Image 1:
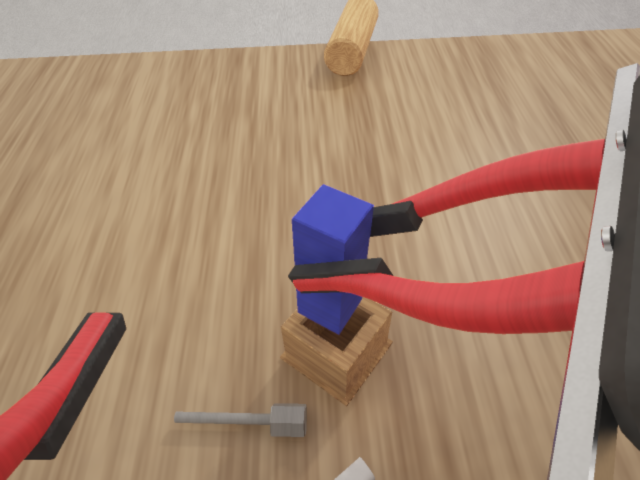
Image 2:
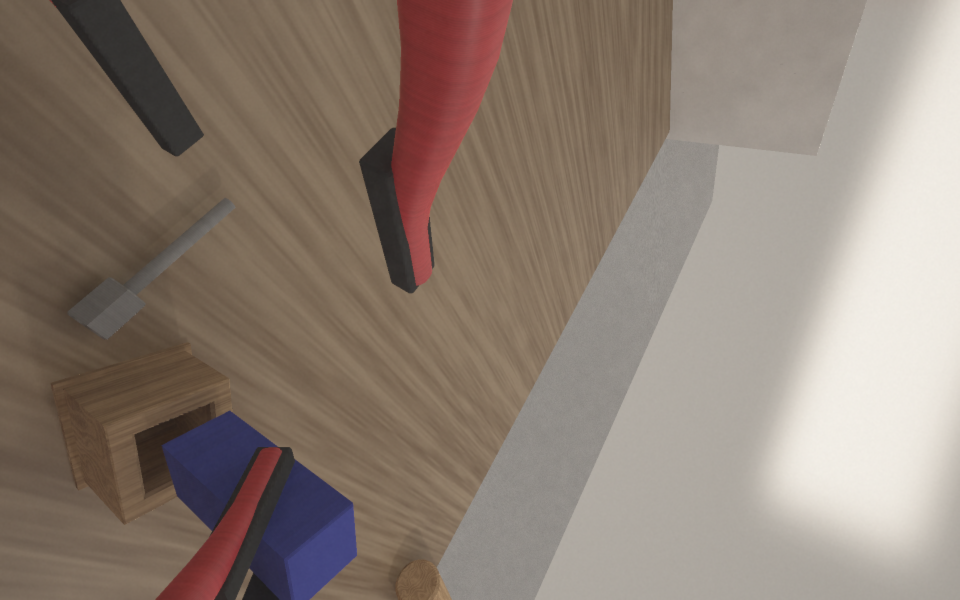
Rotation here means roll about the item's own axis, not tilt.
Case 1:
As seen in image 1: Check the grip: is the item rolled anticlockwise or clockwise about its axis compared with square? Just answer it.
Clockwise
